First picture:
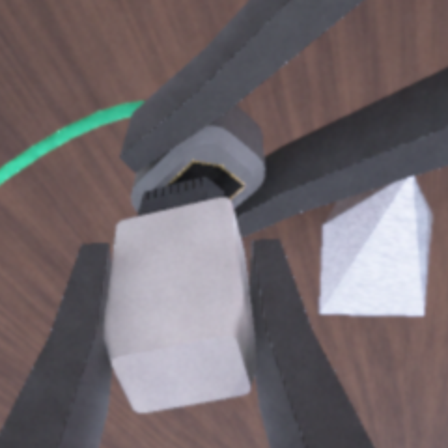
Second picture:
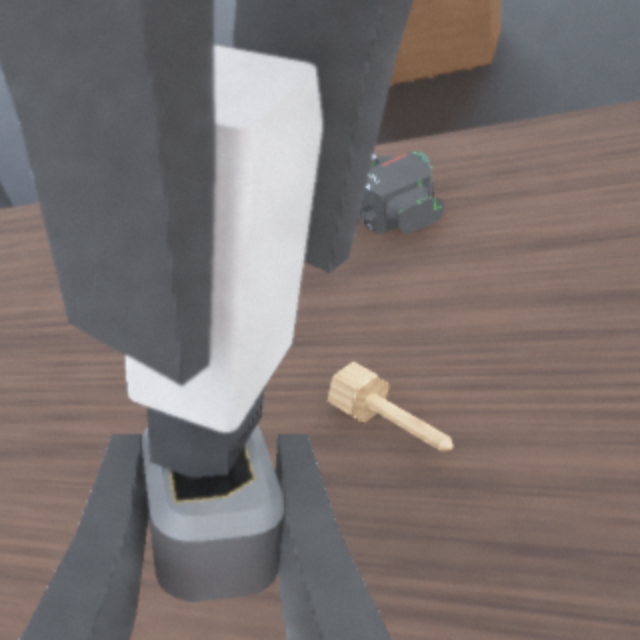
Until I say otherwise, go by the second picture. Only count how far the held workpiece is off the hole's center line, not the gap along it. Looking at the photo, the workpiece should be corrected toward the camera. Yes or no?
Yes
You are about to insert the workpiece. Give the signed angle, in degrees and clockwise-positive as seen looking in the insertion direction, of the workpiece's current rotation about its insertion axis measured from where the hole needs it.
+34°
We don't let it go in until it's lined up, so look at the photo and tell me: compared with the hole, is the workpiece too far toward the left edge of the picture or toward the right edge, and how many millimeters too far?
Toward the right edge, 0.7 mm
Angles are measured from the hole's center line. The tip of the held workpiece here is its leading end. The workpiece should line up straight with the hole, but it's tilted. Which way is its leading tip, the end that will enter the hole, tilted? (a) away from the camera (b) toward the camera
a
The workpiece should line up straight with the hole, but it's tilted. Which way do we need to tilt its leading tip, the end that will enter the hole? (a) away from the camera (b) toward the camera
b
